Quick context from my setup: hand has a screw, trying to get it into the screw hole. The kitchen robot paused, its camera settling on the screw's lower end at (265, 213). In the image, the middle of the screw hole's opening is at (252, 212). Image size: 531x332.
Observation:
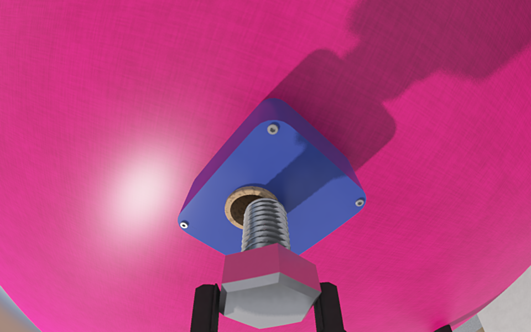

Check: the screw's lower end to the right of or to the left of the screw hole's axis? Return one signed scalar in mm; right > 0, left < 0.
6.3
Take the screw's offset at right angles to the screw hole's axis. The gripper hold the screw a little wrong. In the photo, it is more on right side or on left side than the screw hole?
Right side
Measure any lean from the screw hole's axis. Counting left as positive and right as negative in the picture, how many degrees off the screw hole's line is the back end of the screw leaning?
-2°
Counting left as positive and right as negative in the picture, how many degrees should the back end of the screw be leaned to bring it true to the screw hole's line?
2°
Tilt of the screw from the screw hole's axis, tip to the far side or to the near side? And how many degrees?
Far side, 3°
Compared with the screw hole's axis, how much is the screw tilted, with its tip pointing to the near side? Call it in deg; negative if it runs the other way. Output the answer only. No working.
-3
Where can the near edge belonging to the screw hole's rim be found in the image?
(252, 194)
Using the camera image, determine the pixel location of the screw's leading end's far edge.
(264, 227)
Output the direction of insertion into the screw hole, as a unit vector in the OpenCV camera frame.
[0.01, -0.51, 0.86]
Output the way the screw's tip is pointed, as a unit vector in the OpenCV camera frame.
[-0.03, -0.46, 0.89]
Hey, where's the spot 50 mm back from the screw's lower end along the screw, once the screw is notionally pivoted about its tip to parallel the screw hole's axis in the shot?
(262, 310)
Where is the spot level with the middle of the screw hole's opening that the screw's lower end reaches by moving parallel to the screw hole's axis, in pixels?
(265, 212)
